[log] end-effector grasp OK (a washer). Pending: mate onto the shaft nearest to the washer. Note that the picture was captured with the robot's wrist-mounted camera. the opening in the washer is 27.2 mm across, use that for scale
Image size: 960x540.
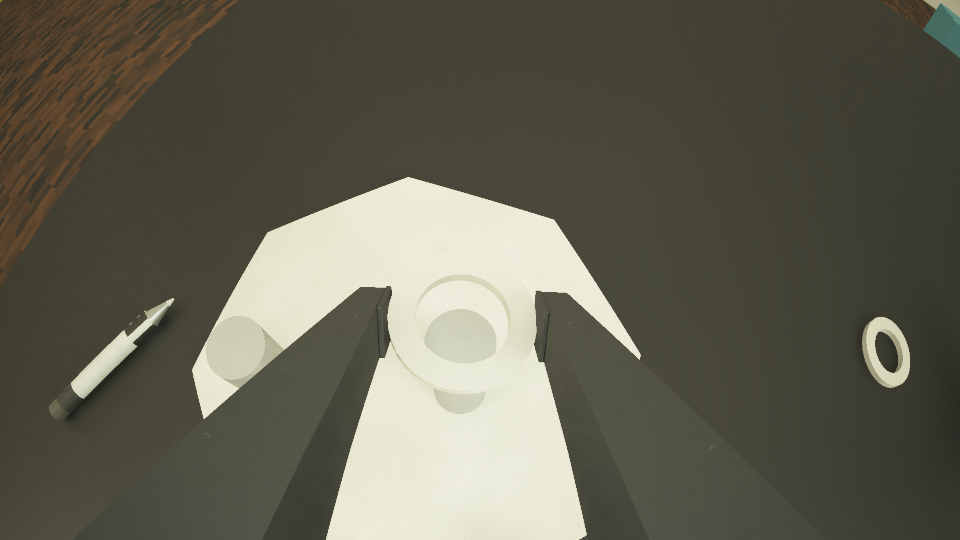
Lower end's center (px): [461, 322]
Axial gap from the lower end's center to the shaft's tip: 0.22 cm
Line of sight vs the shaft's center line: 19.2 degrees
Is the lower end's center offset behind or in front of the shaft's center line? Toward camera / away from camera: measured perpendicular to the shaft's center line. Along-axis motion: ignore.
Behind
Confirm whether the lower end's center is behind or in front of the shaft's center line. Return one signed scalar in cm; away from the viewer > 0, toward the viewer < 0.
+0.52
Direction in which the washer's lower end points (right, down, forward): [-0.13, 0.46, 0.88]
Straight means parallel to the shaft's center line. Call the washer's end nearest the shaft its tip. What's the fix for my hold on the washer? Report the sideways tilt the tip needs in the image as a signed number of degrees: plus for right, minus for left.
5.6°
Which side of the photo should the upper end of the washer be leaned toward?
The left.
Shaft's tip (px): [460, 342]
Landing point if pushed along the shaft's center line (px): [461, 325]
